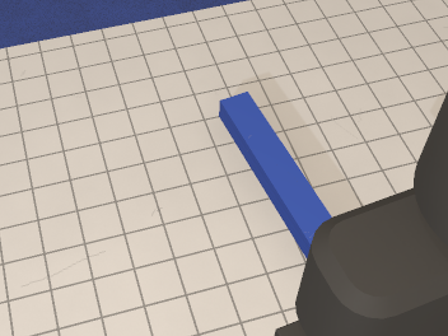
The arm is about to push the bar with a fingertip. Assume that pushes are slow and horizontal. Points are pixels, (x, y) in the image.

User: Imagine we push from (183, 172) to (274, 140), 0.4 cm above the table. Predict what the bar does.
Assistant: It slides, and turns clockwise by about 25° (seen from above).
